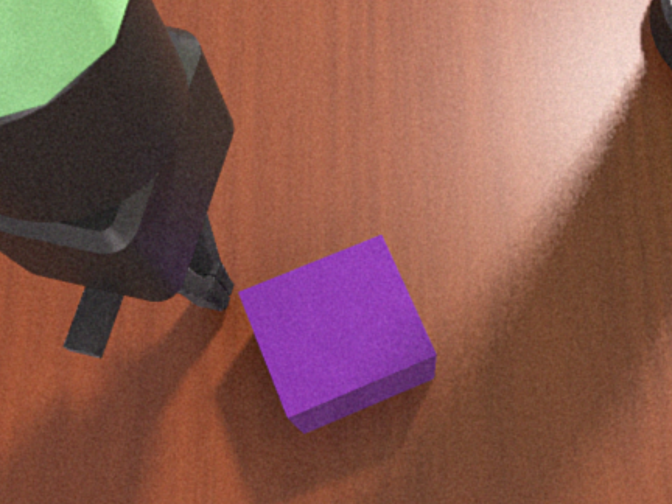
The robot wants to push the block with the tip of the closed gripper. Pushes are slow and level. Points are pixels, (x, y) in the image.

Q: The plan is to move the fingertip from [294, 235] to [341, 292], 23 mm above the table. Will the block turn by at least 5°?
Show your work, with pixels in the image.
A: In the image, it goes mostly down.
The center of mass is at [341, 337].
The push's line passes right of the center of mass.
Pushing down, right of the center of mass, turns it clockwise.
Answer: Yes.
